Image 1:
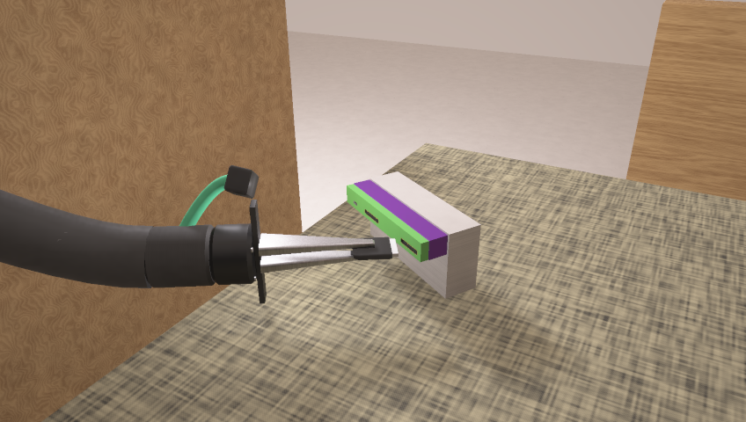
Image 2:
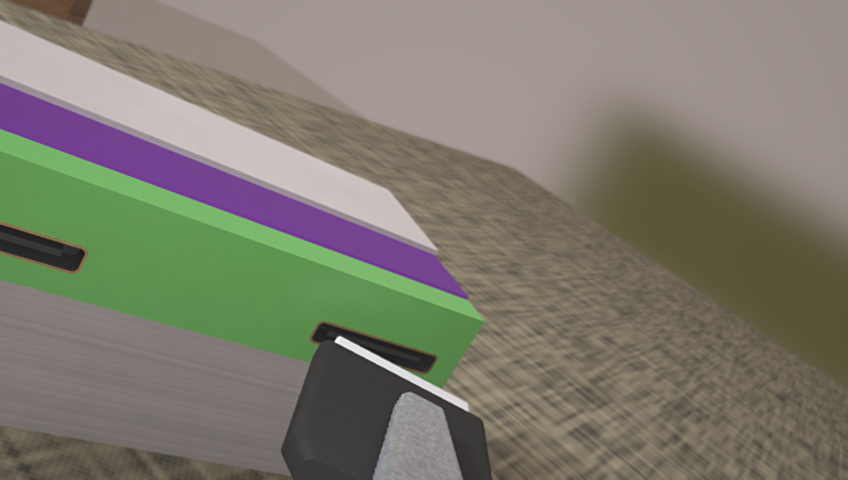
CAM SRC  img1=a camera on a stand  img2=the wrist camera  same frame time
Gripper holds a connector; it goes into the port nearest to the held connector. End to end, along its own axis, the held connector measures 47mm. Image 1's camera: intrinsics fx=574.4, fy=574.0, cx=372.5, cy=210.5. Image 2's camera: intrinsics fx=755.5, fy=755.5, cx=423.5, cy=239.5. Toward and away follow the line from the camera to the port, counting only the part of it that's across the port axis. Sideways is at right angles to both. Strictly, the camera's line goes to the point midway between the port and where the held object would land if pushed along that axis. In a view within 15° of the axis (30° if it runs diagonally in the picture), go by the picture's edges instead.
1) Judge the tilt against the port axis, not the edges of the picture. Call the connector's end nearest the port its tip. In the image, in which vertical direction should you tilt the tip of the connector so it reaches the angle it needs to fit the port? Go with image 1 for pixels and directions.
Up

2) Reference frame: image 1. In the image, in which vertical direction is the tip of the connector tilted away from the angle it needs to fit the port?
Down

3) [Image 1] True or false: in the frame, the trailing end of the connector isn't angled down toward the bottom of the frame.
True

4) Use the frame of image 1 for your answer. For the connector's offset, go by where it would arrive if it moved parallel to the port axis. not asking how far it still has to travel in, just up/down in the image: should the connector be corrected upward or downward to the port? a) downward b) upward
a

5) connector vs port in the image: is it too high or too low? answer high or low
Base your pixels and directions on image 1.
high

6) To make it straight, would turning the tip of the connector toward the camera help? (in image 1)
No
